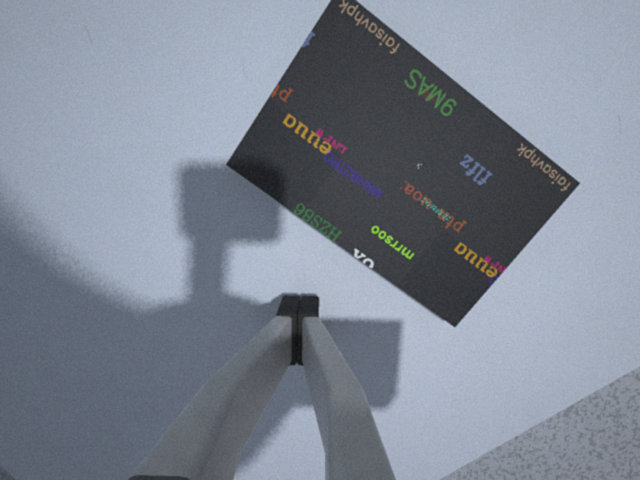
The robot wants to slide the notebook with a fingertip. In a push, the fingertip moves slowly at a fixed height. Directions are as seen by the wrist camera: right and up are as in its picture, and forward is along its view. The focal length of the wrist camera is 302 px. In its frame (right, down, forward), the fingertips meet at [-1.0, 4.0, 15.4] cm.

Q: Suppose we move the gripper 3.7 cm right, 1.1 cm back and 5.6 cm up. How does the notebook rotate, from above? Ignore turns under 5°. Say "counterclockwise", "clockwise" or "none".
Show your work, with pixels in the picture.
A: The push goes from [300, 318] to [377, 206].
In the picture, it goes mostly up.
The center of mass is at [399, 174].
The push's line passes through the center of mass.
Pushing up, through the center of mass, slides it with almost no turn.
Answer: none
